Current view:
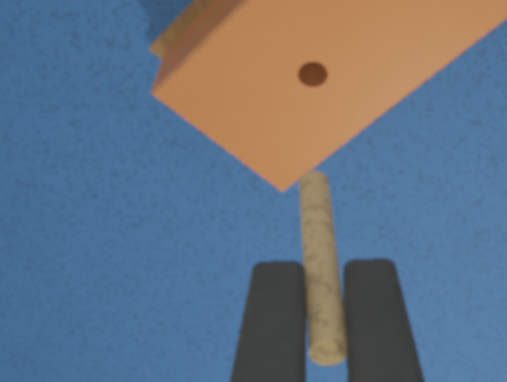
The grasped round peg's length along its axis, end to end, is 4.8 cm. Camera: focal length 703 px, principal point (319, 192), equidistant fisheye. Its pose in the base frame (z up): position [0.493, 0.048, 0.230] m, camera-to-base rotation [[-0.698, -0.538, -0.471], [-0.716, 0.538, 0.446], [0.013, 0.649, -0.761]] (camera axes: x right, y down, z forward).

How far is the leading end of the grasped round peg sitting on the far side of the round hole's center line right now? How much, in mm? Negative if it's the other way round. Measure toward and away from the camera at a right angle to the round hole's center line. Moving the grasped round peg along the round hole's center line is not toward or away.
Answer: 3.5
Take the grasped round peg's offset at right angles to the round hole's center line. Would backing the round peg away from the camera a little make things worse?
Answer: Yes
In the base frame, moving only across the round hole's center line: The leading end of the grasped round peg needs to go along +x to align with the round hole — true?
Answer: yes
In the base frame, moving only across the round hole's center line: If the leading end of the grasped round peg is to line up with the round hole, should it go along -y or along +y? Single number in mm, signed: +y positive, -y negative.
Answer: -2.5
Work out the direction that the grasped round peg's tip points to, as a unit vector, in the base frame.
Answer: [-0.04, 0.10, -0.99]
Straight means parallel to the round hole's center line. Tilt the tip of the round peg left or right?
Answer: Right
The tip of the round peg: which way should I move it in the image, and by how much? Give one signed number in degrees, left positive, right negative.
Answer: -2°
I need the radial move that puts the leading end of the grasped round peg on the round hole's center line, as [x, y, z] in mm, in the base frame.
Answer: [2.4, -2.5, 0.0]
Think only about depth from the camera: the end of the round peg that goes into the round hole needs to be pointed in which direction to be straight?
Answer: Toward the camera
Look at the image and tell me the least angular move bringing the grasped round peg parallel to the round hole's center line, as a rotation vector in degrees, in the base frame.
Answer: [-6, -2, 0]
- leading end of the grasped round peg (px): (313, 182)
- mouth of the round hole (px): (312, 74)
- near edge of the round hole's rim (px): (312, 61)
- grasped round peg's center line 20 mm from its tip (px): (318, 241)
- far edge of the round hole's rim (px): (312, 87)
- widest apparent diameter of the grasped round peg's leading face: 30 px
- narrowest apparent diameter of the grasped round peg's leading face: 25 px
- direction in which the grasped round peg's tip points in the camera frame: [-0.06, -0.57, 0.82]
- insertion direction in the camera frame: [-0.01, -0.65, 0.76]
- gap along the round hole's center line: 38.7 mm
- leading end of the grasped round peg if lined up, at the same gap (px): (313, 169)
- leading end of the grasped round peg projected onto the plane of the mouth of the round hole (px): (312, 86)
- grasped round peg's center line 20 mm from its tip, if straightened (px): (314, 249)
